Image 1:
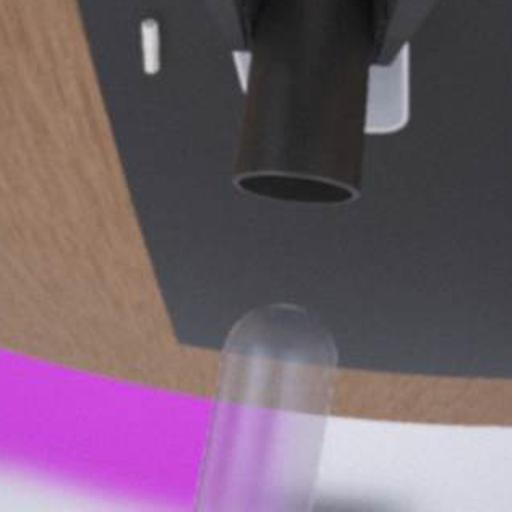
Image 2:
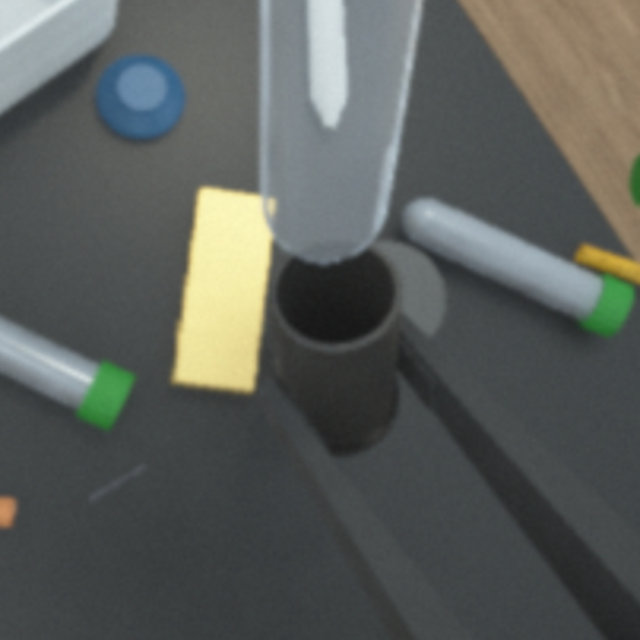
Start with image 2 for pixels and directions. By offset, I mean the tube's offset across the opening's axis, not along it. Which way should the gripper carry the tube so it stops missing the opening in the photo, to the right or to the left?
It should carry it to the right.
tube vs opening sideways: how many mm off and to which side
2.2 mm, left
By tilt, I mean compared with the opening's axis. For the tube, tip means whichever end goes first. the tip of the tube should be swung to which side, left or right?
right
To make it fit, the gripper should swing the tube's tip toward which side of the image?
Right
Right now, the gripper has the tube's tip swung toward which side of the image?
Left
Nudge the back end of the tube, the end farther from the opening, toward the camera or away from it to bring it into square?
Away from it
